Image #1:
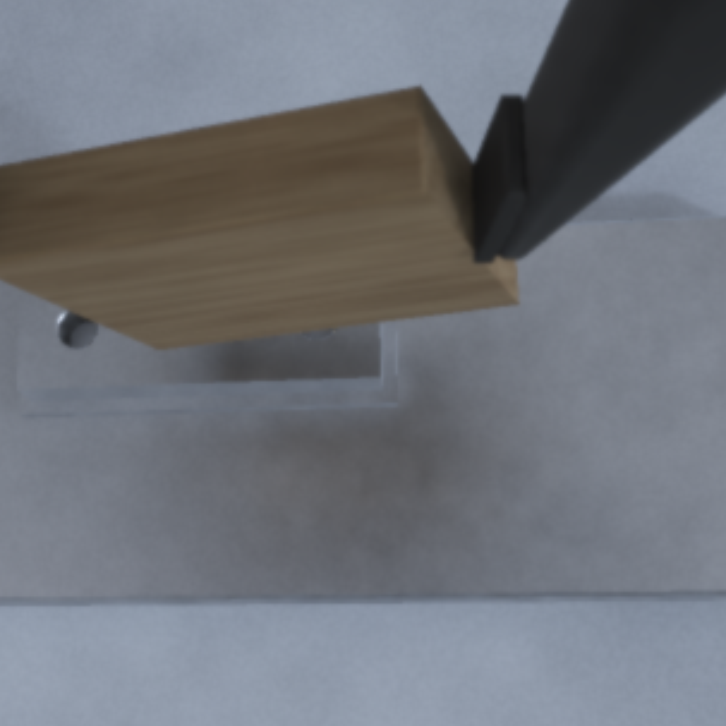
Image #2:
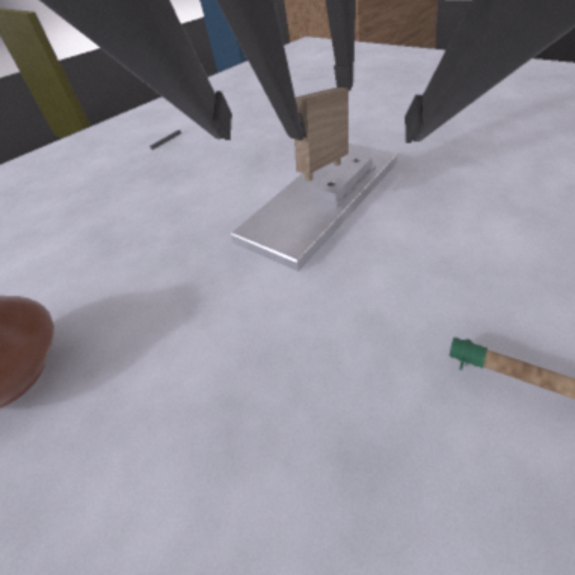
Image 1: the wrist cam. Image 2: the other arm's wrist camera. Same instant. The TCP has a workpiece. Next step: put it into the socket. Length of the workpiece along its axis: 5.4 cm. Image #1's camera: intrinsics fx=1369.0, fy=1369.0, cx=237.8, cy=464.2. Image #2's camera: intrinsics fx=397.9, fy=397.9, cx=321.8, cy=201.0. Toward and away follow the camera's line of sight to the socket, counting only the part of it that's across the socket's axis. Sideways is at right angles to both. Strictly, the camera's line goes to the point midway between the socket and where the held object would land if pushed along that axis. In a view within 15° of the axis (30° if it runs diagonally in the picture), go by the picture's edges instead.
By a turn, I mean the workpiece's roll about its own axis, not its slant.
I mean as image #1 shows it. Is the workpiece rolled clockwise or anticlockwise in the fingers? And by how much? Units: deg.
3° anticlockwise
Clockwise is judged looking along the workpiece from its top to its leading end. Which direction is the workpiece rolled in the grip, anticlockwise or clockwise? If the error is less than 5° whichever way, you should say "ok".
ok
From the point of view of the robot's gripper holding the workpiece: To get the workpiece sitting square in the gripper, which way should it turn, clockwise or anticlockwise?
Clockwise
